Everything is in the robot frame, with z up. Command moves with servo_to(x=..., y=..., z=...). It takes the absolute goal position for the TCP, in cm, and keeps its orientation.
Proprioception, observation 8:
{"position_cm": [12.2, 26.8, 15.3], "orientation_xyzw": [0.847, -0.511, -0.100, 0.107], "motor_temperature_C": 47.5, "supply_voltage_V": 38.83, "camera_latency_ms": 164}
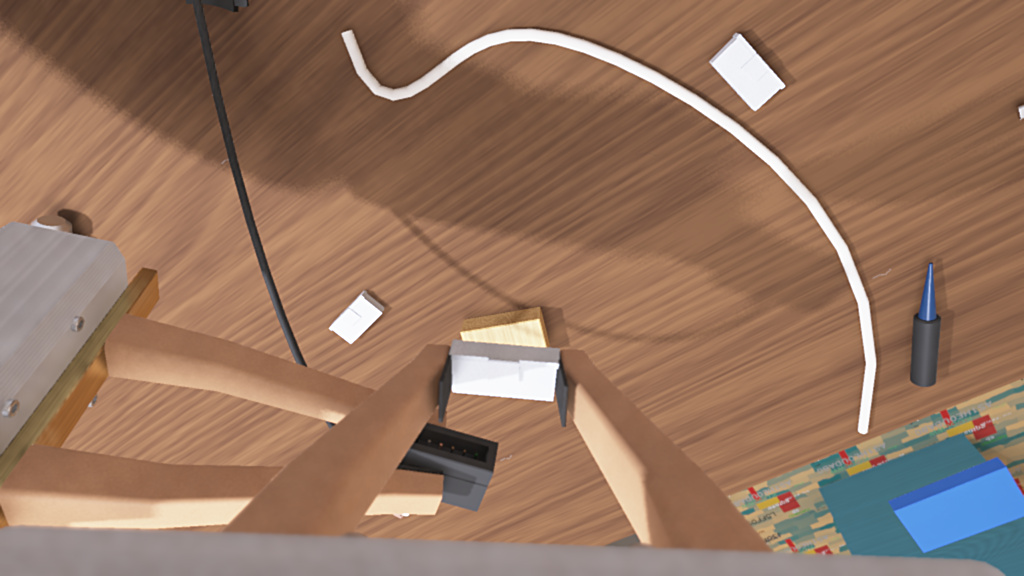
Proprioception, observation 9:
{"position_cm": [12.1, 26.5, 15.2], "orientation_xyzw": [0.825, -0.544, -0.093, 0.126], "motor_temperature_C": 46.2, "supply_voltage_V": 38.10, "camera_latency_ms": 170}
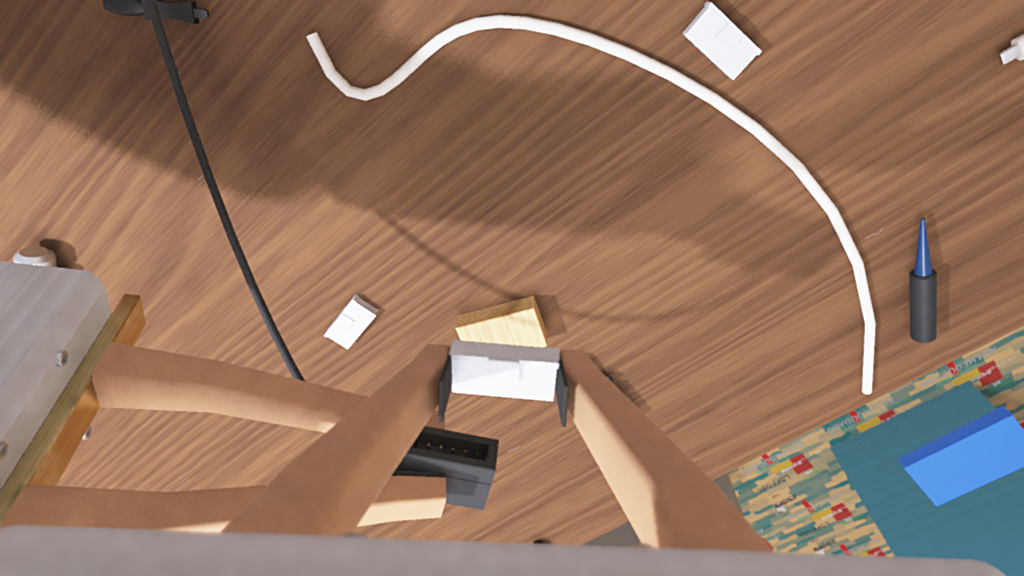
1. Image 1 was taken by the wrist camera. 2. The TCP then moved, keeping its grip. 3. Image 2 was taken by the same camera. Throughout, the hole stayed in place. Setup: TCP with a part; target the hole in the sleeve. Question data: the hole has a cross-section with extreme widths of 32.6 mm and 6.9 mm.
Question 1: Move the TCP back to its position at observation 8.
servo_to(x=12.2, y=26.8, z=15.3)

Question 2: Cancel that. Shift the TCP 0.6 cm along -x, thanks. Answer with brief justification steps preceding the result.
Now at [12.1, 26.5, 15.2]
Move by [-0.6, 0.0, 0.0]
x: 12.1 - 0.6 = 11.5
y: 26.5 + 0.0 = 26.5
z: 15.2 + 0.0 = 15.2
Answer: servo_to(x=11.5, y=26.5, z=15.2)

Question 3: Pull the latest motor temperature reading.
46.2 C
